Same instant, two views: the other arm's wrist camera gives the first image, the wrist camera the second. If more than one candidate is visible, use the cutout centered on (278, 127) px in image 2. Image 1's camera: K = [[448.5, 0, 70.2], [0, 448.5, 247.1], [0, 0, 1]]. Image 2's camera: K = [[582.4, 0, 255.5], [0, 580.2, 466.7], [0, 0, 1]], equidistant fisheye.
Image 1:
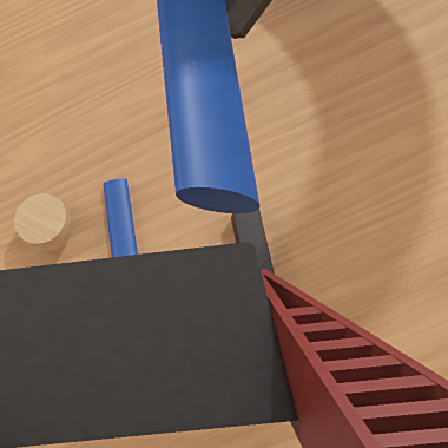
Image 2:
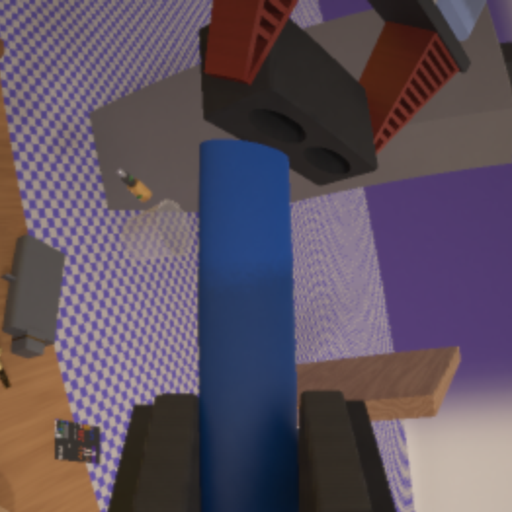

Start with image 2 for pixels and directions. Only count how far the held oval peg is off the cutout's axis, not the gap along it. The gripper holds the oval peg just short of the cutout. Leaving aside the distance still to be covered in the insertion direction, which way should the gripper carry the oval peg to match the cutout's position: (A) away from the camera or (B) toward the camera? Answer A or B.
A
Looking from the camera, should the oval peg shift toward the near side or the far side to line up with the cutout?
Far side
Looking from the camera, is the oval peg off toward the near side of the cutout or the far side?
Near side
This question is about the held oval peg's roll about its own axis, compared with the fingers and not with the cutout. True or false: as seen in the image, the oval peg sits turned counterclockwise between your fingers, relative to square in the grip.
False
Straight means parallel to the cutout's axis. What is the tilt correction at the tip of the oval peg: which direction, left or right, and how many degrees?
Left, 3°
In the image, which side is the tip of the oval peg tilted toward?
Right
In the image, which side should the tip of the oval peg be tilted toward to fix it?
Left
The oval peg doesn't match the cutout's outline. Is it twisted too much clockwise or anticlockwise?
anticlockwise
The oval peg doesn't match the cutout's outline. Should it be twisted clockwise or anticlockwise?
clockwise
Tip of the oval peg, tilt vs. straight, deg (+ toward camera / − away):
-4°
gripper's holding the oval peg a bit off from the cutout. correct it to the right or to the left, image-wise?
to the right
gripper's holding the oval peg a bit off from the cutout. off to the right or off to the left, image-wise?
to the left
